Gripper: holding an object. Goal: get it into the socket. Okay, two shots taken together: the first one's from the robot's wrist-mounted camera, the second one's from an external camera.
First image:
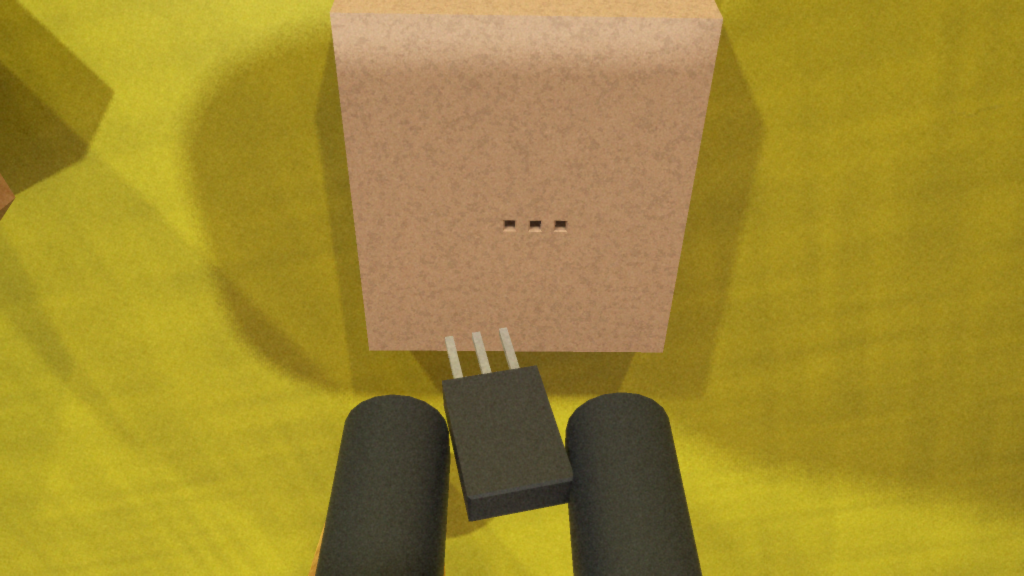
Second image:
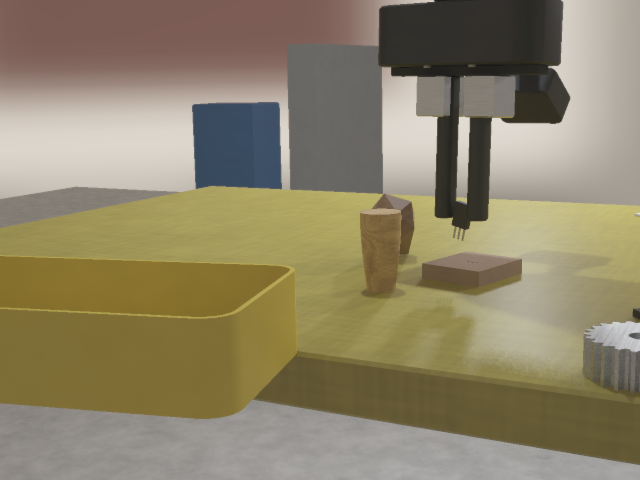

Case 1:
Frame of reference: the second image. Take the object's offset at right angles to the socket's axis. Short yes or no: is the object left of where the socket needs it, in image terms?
Yes
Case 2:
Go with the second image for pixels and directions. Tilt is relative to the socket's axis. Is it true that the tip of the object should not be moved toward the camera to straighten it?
No
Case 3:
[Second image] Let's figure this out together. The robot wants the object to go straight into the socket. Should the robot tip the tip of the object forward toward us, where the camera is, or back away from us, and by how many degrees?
Forward toward us, 7.7 degrees.
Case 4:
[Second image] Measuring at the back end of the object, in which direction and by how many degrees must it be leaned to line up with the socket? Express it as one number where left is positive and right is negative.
+9.4°
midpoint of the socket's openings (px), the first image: (535, 226)
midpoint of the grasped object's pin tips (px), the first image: (476, 335)
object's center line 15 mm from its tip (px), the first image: (500, 424)
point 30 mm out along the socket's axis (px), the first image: (543, 384)
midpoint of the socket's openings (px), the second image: (472, 262)
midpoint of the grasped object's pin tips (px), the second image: (458, 239)
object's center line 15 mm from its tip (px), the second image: (461, 218)
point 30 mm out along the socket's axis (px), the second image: (472, 218)
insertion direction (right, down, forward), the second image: [0.02, 0.98, 0.17]
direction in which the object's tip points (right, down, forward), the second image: [-0.12, 0.94, 0.32]
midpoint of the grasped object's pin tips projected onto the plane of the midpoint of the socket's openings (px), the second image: (457, 262)
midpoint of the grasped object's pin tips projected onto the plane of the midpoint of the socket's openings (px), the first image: (478, 259)
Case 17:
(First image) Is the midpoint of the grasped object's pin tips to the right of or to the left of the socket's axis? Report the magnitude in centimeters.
left, 0.80 cm
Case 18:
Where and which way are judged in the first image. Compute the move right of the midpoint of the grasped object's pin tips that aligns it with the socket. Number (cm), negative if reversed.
+0.80
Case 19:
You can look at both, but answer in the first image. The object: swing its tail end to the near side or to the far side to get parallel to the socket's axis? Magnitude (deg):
near side, 1.4°
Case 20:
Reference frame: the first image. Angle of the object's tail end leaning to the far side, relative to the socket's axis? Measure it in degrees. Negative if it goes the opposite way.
+1.4
